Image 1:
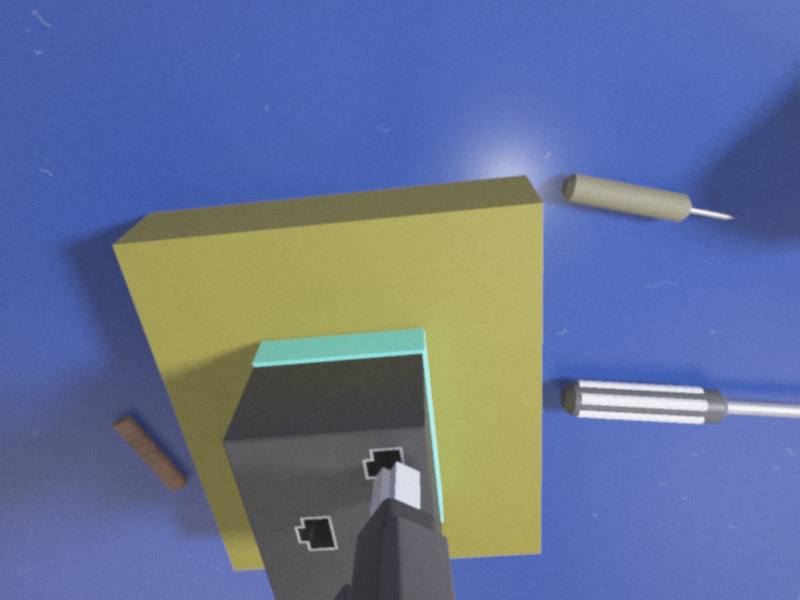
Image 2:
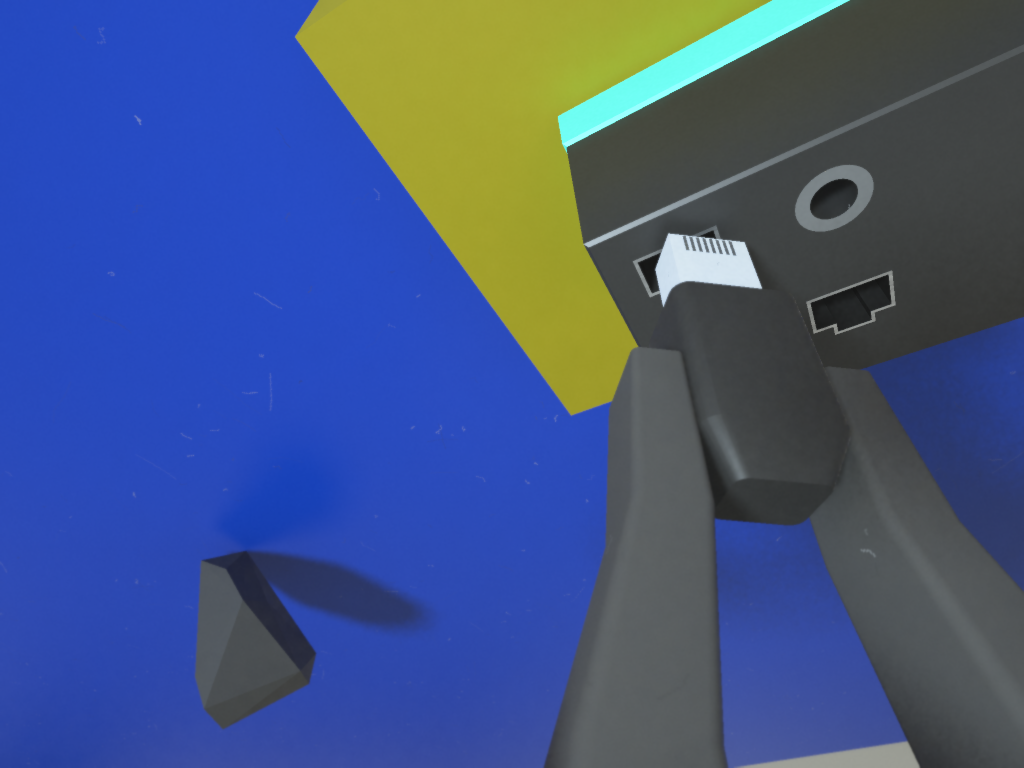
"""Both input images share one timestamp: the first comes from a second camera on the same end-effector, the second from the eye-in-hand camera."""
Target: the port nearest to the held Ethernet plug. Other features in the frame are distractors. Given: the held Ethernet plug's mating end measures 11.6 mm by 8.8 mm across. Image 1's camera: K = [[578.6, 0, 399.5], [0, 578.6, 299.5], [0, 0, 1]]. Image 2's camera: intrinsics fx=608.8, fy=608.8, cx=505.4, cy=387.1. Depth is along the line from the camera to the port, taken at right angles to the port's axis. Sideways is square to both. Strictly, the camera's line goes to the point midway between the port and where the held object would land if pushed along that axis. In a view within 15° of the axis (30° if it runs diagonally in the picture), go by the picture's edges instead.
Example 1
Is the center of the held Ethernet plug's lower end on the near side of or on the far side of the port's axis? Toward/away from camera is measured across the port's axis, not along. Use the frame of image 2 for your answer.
Near side
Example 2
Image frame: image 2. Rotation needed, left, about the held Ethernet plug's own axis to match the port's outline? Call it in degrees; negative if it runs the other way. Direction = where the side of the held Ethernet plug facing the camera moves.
35
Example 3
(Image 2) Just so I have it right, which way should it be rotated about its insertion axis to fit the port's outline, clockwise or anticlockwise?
Anticlockwise
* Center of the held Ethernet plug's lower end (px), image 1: (397, 481)
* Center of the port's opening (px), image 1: (388, 467)
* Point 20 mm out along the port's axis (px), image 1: (385, 532)
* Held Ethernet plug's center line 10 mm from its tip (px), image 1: (396, 511)
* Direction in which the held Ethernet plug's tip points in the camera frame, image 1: [0.03, -0.43, 0.90]
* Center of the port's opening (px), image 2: (681, 263)
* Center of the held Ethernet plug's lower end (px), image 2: (698, 255)
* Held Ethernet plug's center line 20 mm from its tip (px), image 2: (725, 347)
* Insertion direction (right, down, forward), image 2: [-0.01, -0.73, 0.68]
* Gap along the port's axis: 2 mm
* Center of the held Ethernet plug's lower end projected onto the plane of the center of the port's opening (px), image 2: (695, 246)
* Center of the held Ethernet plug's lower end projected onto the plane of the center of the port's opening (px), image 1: (397, 475)
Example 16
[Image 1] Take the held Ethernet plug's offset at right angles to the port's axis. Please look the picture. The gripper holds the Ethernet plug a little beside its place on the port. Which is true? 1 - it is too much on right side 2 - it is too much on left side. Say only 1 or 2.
1
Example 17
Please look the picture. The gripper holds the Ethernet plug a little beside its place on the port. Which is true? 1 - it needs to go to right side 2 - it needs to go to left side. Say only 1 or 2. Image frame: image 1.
2
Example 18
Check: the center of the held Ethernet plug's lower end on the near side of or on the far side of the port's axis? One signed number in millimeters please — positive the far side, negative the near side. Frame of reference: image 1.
3
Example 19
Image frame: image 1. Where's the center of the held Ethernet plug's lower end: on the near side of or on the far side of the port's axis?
Far side
